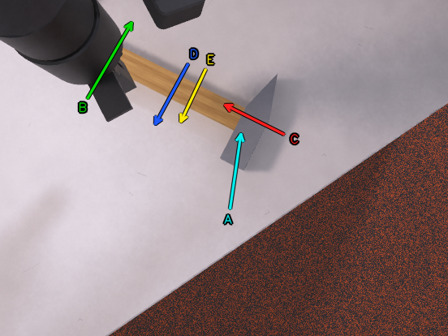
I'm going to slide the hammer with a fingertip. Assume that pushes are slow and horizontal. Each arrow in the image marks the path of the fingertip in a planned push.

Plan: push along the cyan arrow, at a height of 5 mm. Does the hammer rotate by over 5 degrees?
No.
